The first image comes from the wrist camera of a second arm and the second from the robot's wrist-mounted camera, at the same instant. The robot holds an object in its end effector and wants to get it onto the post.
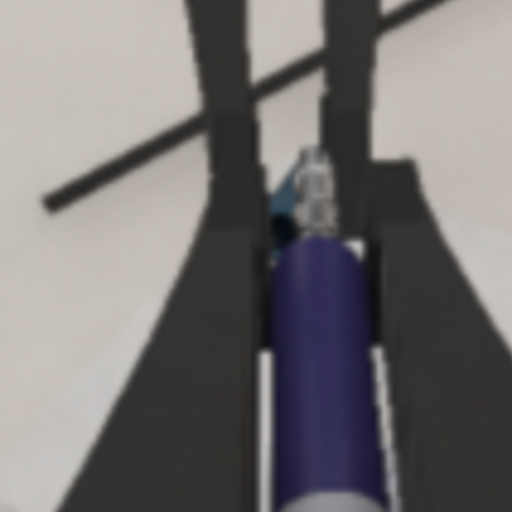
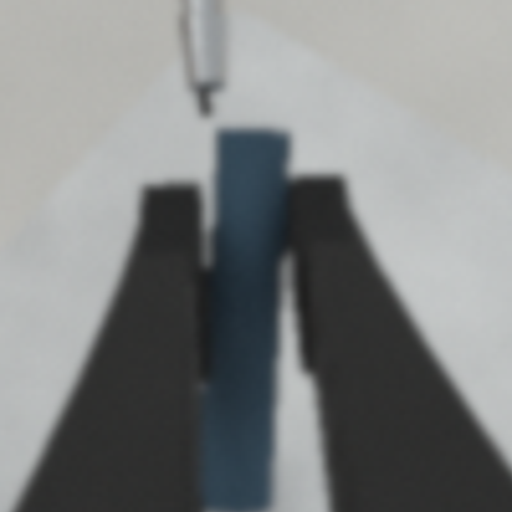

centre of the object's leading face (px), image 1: (281, 232)
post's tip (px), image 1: (312, 158)
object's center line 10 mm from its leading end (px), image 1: (290, 216)
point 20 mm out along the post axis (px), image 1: (309, 89)
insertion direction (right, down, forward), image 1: [0.08, 0.47, -0.88]
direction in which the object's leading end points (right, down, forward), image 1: [-0.03, 0.20, -0.98]
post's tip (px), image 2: (206, 87)
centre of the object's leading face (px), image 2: (254, 128)
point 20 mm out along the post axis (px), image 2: (220, 314)
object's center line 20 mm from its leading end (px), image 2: (243, 339)
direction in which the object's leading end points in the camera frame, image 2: [0.06, -0.99, -0.09]
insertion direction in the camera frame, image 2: [-0.08, -0.98, 0.20]
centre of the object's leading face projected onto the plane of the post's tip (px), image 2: (253, 116)
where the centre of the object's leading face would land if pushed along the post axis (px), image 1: (281, 237)
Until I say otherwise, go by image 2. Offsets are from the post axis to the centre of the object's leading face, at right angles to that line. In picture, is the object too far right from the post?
Yes
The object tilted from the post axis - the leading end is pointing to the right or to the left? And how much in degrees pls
6 degrees right
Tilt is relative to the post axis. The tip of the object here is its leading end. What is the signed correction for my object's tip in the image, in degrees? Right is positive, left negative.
-6°
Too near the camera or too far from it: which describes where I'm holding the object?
Too far from it.
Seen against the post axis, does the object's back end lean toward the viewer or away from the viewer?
away
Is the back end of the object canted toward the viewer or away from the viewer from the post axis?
away
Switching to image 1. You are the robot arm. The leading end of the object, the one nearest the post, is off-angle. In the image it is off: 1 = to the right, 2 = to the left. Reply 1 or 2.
2
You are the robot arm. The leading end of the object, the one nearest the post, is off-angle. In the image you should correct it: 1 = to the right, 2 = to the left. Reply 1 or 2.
1
